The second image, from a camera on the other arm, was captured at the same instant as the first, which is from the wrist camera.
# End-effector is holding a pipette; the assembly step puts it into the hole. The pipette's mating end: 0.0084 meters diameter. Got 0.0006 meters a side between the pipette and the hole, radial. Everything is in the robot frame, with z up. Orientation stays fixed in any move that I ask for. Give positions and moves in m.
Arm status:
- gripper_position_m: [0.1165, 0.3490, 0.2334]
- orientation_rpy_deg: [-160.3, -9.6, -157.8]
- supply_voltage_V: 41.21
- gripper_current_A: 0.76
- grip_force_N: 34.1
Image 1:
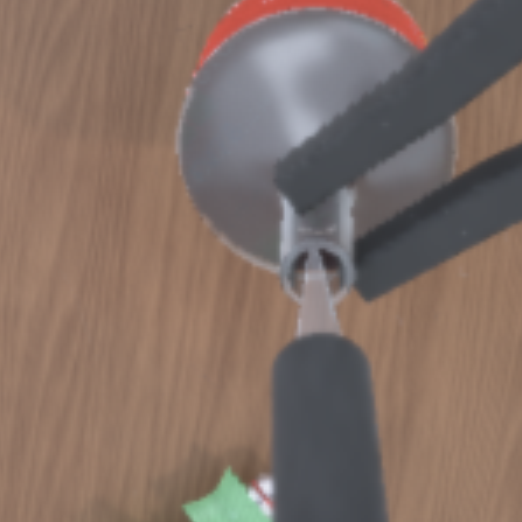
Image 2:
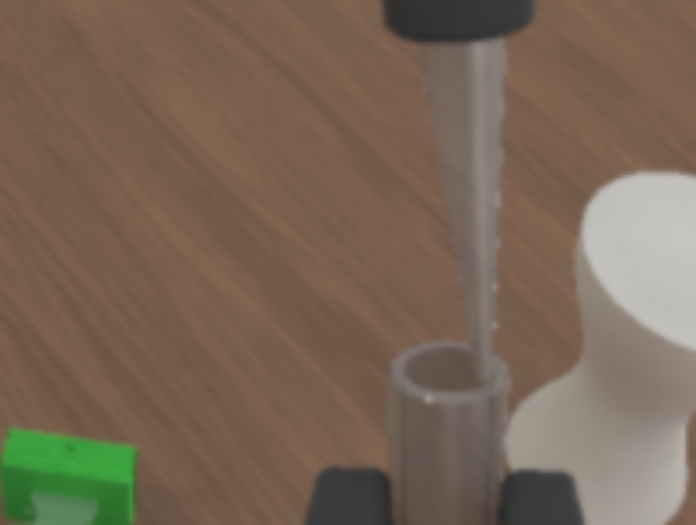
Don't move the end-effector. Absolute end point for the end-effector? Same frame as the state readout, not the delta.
[0.1165, 0.3490, 0.2334]
